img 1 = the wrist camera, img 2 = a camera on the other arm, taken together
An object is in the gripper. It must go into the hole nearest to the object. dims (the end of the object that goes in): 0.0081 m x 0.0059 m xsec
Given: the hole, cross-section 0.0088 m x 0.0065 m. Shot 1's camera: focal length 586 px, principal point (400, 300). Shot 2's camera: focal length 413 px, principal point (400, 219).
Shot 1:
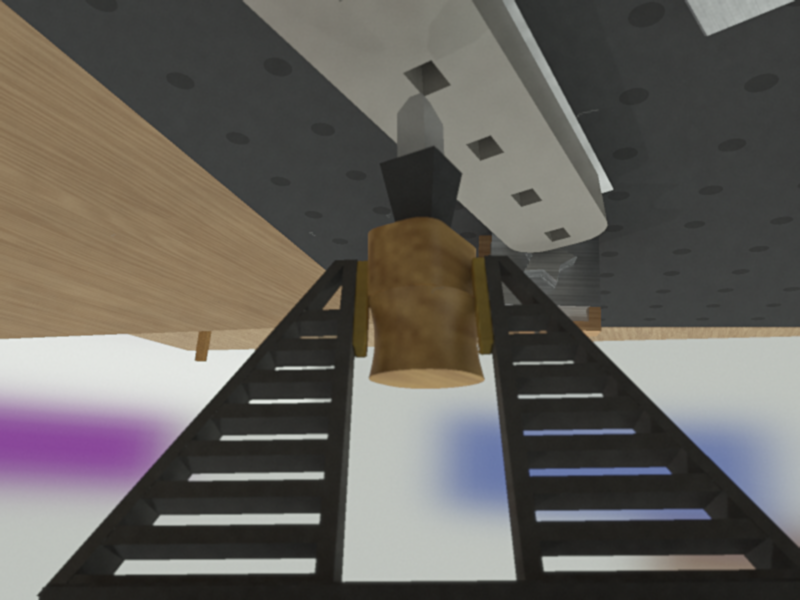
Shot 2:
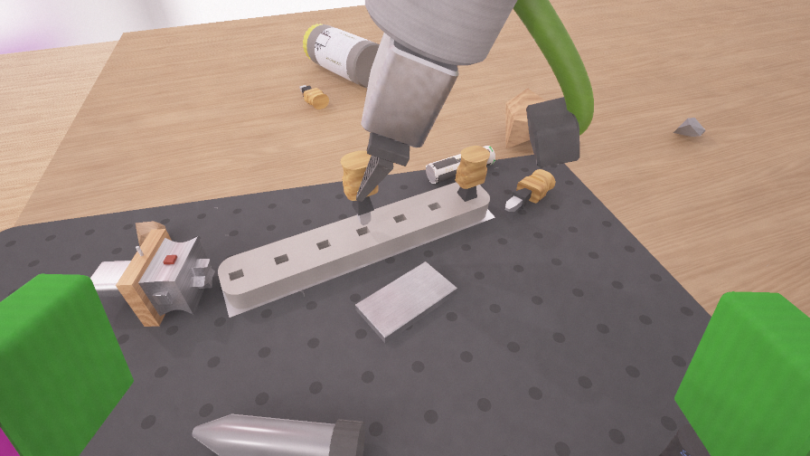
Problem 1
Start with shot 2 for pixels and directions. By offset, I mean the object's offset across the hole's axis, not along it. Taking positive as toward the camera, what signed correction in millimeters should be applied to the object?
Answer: +1.7 mm
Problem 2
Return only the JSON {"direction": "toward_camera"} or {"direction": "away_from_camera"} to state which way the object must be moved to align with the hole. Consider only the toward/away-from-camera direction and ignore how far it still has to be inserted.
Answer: {"direction": "toward_camera"}
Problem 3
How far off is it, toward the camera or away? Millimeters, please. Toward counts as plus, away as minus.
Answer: -1.7 mm
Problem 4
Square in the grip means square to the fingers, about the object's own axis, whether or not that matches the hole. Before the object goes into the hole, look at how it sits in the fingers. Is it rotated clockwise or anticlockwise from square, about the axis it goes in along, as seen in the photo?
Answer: It's rotated anticlockwise from square.
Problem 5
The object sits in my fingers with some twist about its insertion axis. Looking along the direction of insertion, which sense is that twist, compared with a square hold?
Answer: Counterclockwise
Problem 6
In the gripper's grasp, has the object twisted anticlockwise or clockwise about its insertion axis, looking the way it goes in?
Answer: Anticlockwise
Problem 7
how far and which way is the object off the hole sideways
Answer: 1.5 mm right
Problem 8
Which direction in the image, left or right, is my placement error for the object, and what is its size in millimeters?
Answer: Right, 1.5 mm
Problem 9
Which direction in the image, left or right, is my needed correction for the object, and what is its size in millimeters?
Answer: Left, 1.5 mm
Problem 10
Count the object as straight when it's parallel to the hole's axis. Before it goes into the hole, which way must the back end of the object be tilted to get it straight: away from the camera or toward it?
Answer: The back end must be tilted 2.2° toward the camera.
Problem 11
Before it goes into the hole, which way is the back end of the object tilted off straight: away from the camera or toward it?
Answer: The back end is tilted 2.2° away from the camera.
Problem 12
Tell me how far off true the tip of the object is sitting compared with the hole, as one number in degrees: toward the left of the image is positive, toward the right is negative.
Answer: -2.4°
